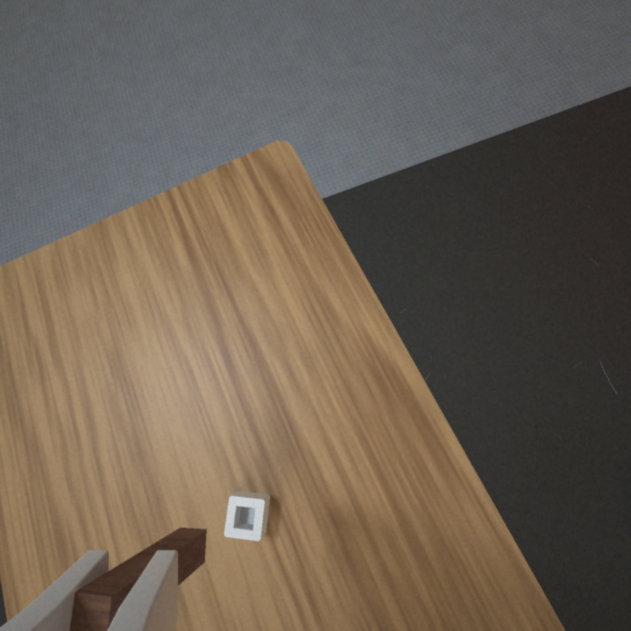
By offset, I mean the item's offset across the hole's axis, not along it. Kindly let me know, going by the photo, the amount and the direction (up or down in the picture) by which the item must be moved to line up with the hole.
Down, 10.6 mm

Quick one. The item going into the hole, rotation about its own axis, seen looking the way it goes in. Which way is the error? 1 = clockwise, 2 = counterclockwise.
2

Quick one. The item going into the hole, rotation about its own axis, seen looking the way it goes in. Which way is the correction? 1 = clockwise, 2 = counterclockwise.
1

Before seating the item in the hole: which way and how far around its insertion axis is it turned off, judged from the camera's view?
counterclockwise 5°

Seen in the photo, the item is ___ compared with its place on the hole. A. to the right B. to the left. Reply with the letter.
A

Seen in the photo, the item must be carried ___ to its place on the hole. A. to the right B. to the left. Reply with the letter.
B

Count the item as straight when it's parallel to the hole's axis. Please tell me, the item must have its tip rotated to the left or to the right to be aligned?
To the left.

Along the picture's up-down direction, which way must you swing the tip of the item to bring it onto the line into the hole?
Downward

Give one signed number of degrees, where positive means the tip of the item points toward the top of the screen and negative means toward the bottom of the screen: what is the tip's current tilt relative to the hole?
3

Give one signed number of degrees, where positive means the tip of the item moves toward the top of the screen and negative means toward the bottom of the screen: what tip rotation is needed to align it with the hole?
-3
